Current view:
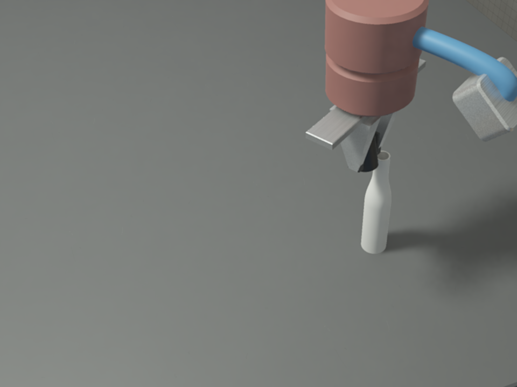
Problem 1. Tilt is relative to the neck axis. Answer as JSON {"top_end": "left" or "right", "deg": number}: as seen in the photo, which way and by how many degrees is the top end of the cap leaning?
{"top_end": "left", "deg": 10}
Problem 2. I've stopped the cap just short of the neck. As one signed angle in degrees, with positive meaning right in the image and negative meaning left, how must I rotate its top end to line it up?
10°
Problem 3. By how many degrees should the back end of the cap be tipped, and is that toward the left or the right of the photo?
10°, toward the right.
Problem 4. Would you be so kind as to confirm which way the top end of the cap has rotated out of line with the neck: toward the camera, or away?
Away
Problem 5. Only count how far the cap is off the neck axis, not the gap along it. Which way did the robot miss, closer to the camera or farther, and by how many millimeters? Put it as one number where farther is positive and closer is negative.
-16.4 mm
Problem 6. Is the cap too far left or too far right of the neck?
left
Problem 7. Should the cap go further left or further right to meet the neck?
right
